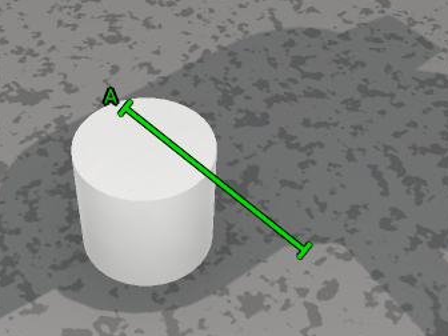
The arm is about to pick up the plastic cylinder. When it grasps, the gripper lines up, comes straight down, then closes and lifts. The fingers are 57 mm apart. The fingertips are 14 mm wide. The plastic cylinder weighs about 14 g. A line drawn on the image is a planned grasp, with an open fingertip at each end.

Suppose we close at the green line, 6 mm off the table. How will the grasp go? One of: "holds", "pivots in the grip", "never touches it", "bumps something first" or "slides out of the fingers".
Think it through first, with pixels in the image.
Open fingertips: (125, 107) and (304, 250)
Way in: clear.
The fingers overlap it by 21 mm from their tips.
They meet a corner or a slope.
That's too steep for friction to hold.
Answer: slides out of the fingers
